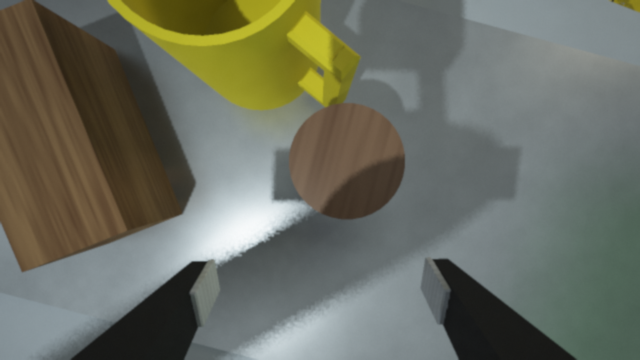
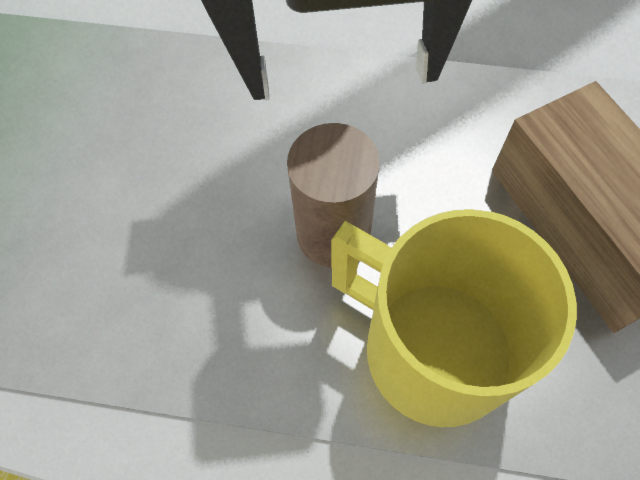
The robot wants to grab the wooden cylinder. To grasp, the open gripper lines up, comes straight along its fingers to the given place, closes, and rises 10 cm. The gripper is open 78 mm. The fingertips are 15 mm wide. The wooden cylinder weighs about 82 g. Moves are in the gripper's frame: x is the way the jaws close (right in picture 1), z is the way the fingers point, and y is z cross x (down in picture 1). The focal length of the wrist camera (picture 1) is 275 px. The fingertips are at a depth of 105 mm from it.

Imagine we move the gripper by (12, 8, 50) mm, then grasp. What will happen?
The fingers miss it, and close on air.

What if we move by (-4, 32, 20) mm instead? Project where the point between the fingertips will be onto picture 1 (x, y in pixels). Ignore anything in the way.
(311, 297)

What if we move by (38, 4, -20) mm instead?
(440, 326)

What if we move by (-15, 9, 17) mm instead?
(287, 264)

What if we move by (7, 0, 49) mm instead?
(331, 212)
